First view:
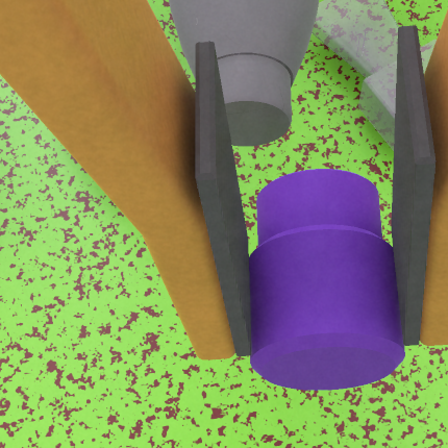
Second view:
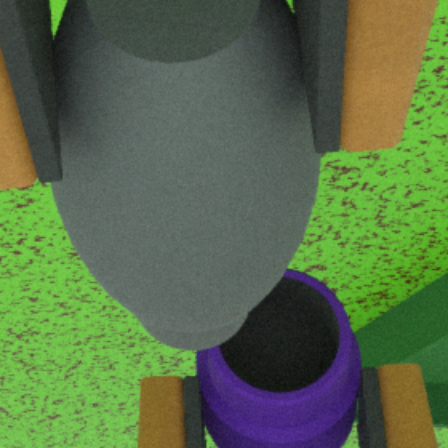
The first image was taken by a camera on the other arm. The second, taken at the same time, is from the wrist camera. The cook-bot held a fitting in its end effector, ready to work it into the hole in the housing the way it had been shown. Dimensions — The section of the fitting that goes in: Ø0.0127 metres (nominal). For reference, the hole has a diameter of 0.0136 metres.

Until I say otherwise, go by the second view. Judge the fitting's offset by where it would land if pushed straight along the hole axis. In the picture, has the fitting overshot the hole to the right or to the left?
It has overshot to the left.

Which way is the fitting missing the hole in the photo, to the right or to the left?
It's missing it to the left.

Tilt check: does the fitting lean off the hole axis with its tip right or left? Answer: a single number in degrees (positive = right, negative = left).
-1

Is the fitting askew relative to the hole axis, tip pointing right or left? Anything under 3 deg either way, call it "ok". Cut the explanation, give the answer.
ok

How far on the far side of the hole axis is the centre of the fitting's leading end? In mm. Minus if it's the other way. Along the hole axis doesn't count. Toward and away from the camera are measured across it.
0.0

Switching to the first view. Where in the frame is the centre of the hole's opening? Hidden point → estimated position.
[317, 196]

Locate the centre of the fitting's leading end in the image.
[245, 124]

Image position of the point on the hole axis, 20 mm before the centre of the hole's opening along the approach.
[309, 69]

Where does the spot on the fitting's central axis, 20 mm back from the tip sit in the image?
[244, 5]

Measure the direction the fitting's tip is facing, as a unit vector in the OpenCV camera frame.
[0.02, 0.91, -0.42]

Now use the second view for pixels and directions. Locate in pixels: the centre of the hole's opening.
[278, 333]

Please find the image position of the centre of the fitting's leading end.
[191, 295]

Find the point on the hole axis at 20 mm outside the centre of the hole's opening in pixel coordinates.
[278, 263]

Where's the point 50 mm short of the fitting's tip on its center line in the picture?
[177, 65]

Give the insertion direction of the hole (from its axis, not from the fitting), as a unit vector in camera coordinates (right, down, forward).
[0.11, 0.51, 0.85]

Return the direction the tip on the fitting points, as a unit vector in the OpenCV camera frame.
[0.09, 0.51, 0.85]

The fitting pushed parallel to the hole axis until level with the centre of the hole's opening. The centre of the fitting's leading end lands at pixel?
[196, 335]

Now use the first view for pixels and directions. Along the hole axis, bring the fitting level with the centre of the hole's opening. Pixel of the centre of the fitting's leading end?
[248, 202]

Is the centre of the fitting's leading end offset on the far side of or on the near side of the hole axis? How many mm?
Far side, 0.6 mm

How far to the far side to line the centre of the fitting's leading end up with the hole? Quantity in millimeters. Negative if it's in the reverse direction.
-0.6
